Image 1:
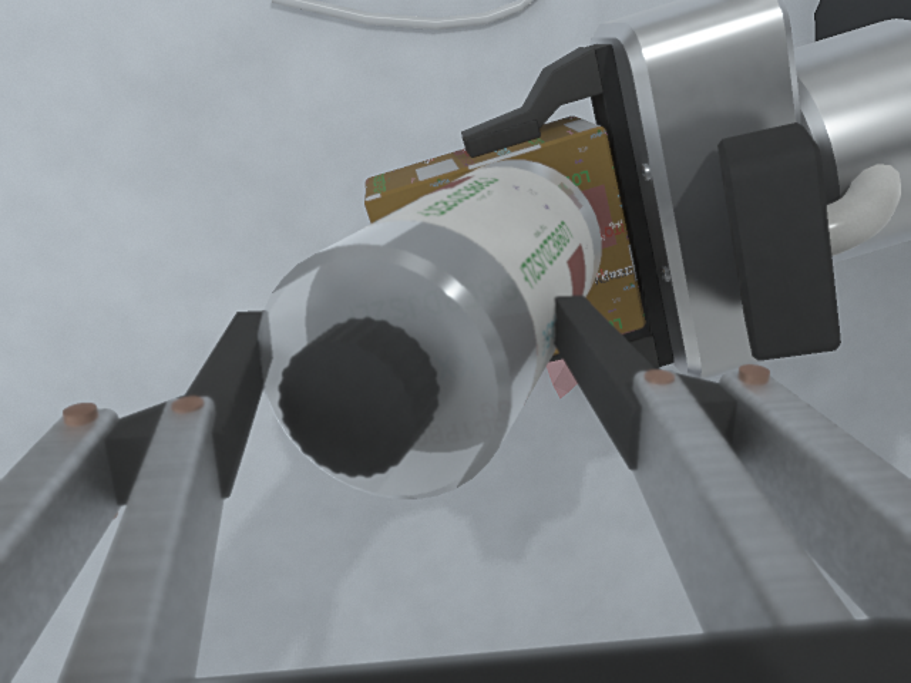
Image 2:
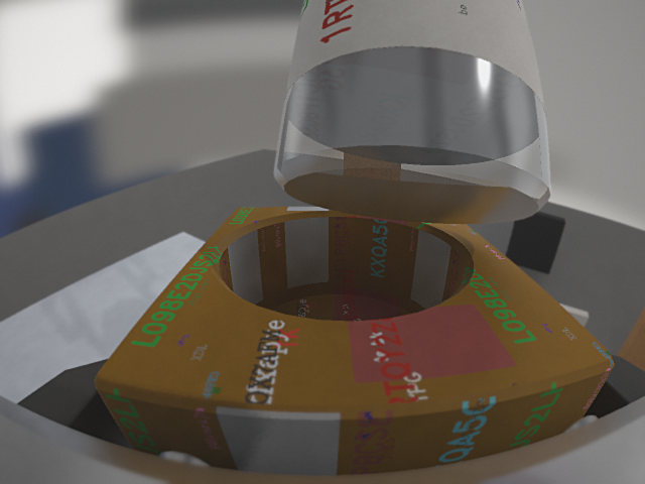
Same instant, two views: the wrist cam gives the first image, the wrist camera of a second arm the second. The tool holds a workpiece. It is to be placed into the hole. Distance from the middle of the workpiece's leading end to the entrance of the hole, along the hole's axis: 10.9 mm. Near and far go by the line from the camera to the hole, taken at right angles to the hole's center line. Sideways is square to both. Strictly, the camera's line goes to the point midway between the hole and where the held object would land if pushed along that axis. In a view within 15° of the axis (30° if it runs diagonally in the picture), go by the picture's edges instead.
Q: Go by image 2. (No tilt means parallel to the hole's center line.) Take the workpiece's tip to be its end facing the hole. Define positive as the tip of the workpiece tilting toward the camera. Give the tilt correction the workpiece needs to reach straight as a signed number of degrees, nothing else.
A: -24
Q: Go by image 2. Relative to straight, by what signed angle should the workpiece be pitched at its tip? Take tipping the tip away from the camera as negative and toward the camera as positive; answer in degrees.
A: -24°
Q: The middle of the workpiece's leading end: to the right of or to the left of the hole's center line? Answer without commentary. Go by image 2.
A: right
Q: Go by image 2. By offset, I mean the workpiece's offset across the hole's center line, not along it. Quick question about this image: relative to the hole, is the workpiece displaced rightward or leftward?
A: It's displaced rightward.
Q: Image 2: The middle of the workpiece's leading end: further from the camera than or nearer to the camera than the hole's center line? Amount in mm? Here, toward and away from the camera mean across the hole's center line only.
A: nearer, 5.5 mm
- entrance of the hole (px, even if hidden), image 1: (497, 278)
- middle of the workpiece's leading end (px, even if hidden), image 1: (517, 244)
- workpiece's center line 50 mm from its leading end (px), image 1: (466, 293)
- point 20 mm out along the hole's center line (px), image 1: (508, 297)
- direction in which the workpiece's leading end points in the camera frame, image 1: [0.32, -0.34, 0.89]
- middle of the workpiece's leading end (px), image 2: (410, 205)
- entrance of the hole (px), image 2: (342, 245)
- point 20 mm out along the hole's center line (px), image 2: (344, 149)
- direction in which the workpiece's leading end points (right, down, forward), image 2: [-0.11, 0.99, -0.06]
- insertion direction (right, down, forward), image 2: [0.00, 0.94, 0.34]
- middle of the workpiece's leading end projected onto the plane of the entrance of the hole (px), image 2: (405, 259)
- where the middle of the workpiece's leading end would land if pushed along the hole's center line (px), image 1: (511, 235)
